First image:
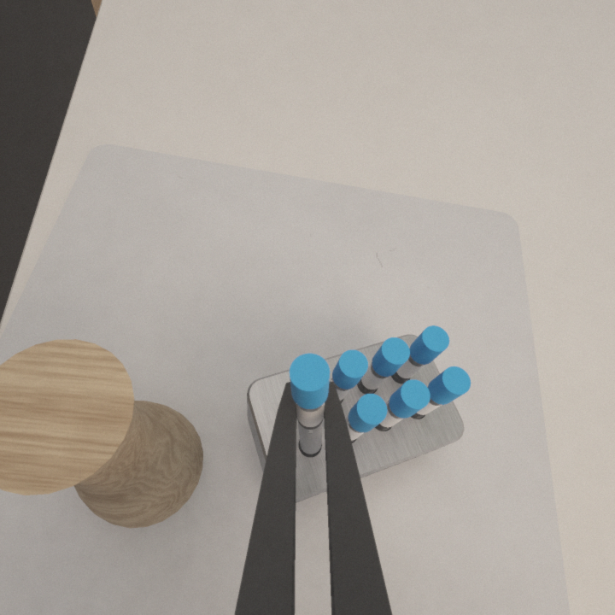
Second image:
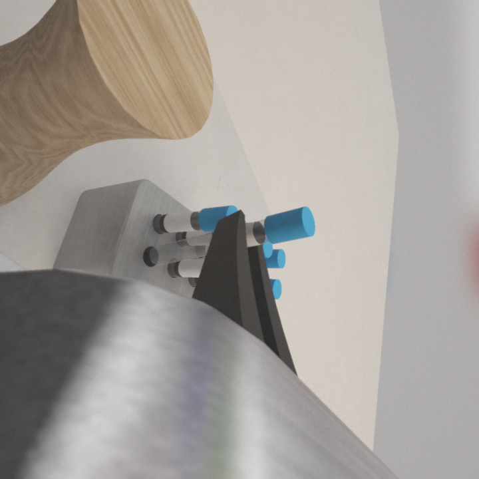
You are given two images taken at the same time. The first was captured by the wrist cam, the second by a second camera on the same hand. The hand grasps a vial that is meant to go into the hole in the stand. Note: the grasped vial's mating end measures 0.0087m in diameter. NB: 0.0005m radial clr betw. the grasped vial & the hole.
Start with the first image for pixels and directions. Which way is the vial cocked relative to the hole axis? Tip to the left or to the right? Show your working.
Tip at [310, 443]
50 mm back along its center line: [310, 404]
If it were straight, that would be at [331, 416]
The difference has a component of 20.5 px to the left
At about 3.23 px/mm, that's 20.5 / 3.23 = 6.3 mm
Its back end leans asin(6.3 / 50) = 7° that way, so its tip points to the right
Answer: Right

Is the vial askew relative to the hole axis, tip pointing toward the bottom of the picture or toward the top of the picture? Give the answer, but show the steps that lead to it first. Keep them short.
Tip at [310, 443]
50 mm back along its center line: [310, 404]
If it were straight, that would be at [331, 416]
The difference has a component of 12.2 px toward the top of the picture
At about 3.26 px/mm, that's 12.2 / 3.26 = 3.7 mm
Its back end leans asin(3.7 / 50) = 4° that way, so its tip points toward the bottom of the picture
Answer: Down
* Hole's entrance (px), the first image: [310, 445]
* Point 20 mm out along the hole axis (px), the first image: [316, 436]
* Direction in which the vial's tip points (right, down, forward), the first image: [0.01, 0.51, 0.86]
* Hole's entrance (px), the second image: [151, 256]
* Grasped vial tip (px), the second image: [156, 256]
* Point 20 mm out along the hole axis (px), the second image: [183, 255]
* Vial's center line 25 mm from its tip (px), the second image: [196, 247]
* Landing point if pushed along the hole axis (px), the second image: [150, 256]
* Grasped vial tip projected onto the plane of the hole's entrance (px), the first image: [309, 445]
